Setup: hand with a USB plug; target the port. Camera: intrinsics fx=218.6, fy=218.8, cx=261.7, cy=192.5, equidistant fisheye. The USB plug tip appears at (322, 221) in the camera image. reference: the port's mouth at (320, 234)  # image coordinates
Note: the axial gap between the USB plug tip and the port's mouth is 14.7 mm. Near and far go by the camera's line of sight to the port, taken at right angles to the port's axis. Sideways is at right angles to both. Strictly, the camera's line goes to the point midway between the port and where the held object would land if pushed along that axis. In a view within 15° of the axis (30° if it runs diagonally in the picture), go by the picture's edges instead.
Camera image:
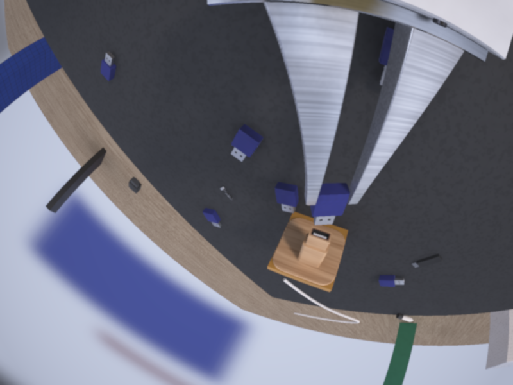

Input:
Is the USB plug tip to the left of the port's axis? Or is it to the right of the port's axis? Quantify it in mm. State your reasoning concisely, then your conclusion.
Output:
Tip at (322, 221), port at (320, 234)
Gap along the axis ≈ 14.7 mm
Pushed straight in, it lands at (318, 233)
Its miss has a component of 2.4 px to the left
Scale that way ≈ 1.41 px/mm
Offset = 2.4 / 1.41 = 1.7 mm
So: 1.7 mm left

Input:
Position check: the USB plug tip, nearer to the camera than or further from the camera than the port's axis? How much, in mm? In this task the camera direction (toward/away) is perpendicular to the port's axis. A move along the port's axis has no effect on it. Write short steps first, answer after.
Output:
Tip at (322, 221), port at (320, 234)
Gap along the axis ≈ 14.7 mm
Pushed straight in, it lands at (318, 233)
Its miss has a component of 0.0 px further from the camera
Scale that way ≈ 1.21 px/mm
Offset = 0.0 / 1.21 = 0.0 mm
So: 0.0 mm

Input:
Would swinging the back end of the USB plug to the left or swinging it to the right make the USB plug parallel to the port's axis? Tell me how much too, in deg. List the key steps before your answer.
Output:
Tip at (322, 221)
30 mm back along its center line: (332, 190)
If it were straight, that would be at (334, 191)
The difference has a component of 2.0 px to the left
At about 1.83 px/mm, that's 2.0 / 1.83 = 1.1 mm
Its back end leans asin(1.1 / 30) = 2° that way, so its tip points to the right
So: 2° right

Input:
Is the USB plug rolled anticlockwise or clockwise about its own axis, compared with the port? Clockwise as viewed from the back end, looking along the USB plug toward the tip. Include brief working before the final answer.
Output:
Across its tip, its midline runs from (313, 222) to (331, 221)
Matched to the port, that would run from (314, 219) to (331, 224)
So it's rolled about 25° anticlockwise
So: Anticlockwise

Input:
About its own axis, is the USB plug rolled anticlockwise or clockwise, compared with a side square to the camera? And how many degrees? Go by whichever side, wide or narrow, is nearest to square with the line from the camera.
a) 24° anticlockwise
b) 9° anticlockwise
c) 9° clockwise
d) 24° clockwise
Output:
a
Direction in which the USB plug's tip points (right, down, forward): [0.05, 0.66, 0.75]
